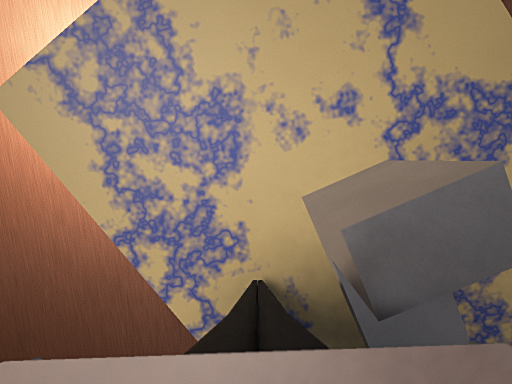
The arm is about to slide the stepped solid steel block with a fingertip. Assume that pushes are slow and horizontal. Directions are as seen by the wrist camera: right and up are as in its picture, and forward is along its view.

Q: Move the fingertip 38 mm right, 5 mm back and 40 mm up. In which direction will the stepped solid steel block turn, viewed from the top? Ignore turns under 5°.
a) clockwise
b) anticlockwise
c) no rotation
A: a
